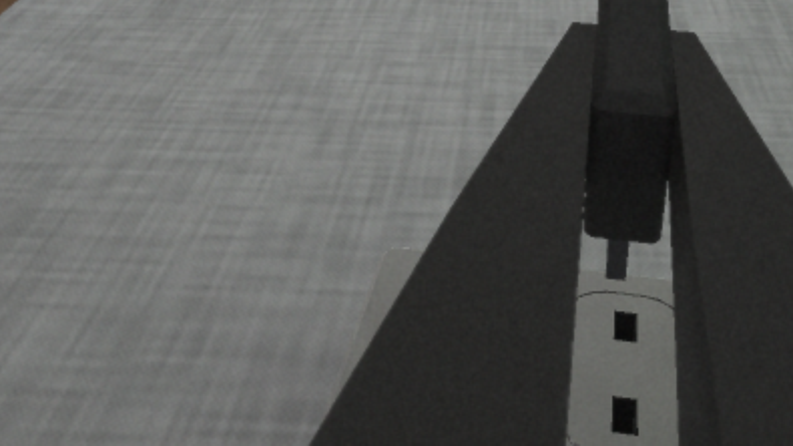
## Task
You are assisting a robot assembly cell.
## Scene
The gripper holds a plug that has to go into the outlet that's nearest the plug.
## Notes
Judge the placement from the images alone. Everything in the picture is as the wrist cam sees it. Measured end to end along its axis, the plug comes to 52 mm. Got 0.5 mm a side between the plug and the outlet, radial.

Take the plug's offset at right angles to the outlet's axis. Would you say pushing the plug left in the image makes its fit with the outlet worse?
Yes

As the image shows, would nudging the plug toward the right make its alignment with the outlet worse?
No

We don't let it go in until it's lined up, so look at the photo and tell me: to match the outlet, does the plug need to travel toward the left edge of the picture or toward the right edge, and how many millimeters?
Toward the right edge, 5.1 mm

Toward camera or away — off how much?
1.6 mm away from the camera.

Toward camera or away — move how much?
1.6 mm toward the camera.

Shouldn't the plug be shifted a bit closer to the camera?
Yes
